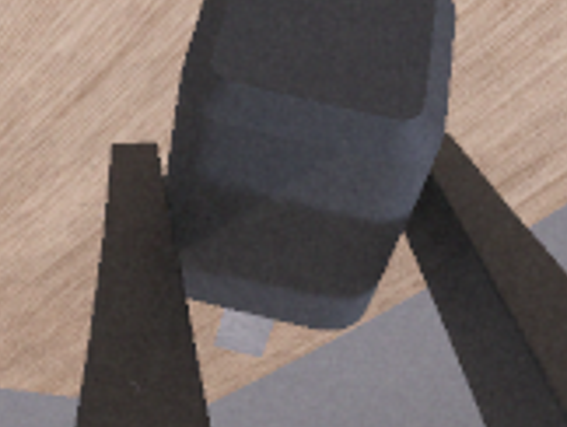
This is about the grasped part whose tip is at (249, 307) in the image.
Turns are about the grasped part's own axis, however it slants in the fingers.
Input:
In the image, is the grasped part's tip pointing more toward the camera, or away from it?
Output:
Away

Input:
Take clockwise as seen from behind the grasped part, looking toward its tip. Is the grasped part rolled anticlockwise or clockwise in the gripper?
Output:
Clockwise
